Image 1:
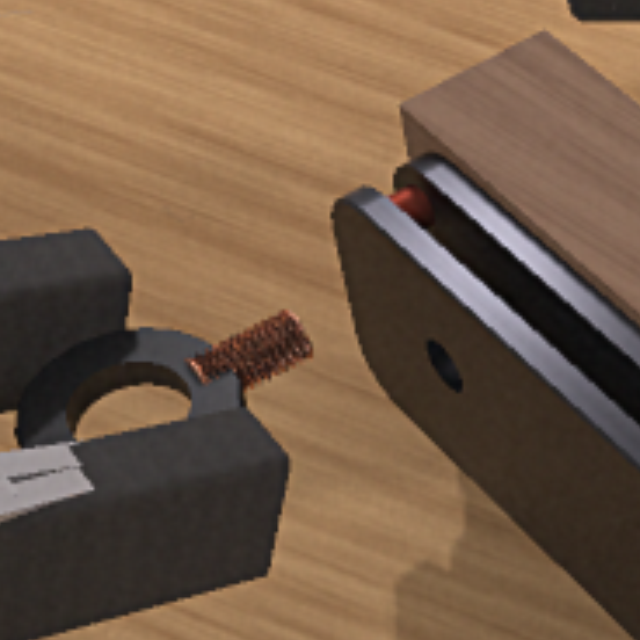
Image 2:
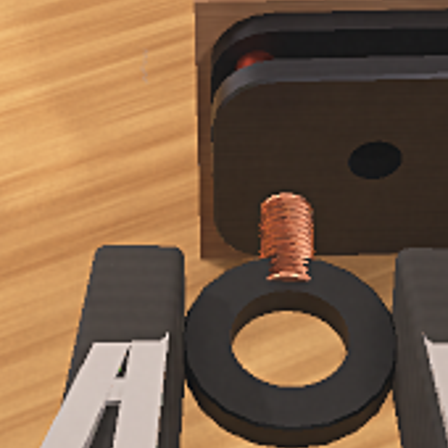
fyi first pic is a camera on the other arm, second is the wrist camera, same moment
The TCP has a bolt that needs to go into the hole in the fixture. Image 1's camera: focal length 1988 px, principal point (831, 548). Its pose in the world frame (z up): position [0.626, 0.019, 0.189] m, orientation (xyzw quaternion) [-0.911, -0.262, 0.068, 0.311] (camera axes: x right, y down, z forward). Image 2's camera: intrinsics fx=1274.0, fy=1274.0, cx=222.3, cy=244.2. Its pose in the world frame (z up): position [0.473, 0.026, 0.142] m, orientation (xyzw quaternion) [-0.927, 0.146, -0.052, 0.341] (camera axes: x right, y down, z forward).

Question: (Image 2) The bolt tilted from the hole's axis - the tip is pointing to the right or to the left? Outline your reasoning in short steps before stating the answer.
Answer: Tip at (286, 210)
30 mm back along its center line: (291, 437)
If it were straight, that would be at (305, 438)
The difference has a component of 14.2 px to the left
At about 10.22 px/mm, that's 14.2 / 10.22 = 1.4 mm
Its back end leans asin(1.4 / 30) = 3° that way, so its tip points to the right
=> Right
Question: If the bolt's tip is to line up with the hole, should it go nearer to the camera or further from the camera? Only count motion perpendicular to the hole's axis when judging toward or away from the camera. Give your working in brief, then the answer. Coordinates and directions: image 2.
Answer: Image 2: tip at (286, 210), hole at (375, 160)
Image 1: tip at (299, 333), hole at (444, 365)
Let g be the gap along the axis, d the offset away from image 2's camera, and s the offset to the right in image 2
s ≈ -10.9 mm
In image 2 it looks 3.9 mm out along the axis: 0.73 g + 0.69 d + 0.03 s = 3.9
In image 1 it looks -10.5 mm across the axis (down is positive): 0.74 d + 0.68 s = -10.5
Solving: g = 9.7 mm, d = -4.2 mm
=> Further
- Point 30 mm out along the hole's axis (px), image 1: (196, 512)
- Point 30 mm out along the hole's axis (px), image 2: (406, 366)
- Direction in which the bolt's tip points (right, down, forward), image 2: [0.02, -0.76, 0.65]
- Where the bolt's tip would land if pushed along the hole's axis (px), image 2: (280, 147)
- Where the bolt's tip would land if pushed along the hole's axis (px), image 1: (378, 289)
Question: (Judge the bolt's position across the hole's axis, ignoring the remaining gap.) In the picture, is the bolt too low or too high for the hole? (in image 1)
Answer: It's too high in the picture.
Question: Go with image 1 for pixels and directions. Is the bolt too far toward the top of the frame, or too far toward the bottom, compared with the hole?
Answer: Too far toward the top
